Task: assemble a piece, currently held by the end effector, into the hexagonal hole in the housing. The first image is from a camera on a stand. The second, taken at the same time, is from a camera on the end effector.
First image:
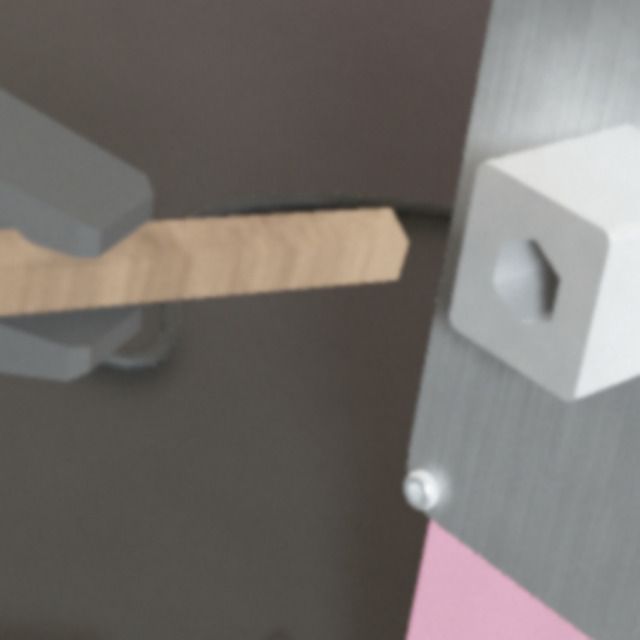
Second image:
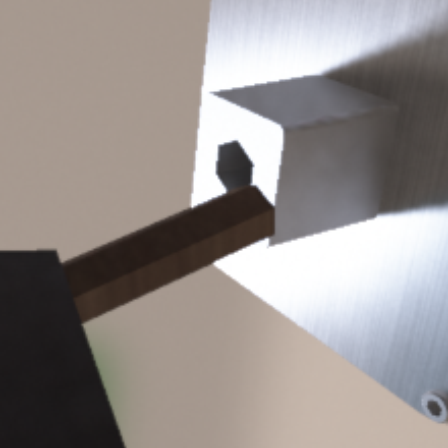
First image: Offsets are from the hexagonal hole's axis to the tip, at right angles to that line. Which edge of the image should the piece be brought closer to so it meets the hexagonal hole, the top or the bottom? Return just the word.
bottom

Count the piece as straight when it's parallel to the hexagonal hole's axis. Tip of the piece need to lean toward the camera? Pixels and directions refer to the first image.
Yes

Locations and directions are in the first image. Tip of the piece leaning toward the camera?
No

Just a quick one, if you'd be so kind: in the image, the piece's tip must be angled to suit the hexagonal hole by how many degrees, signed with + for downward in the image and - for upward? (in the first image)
-8°

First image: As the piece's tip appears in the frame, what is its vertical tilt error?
Tip tilted down

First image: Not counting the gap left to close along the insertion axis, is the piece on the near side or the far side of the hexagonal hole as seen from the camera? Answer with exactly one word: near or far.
far

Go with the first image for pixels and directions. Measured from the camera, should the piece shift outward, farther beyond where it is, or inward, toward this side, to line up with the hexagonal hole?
Inward
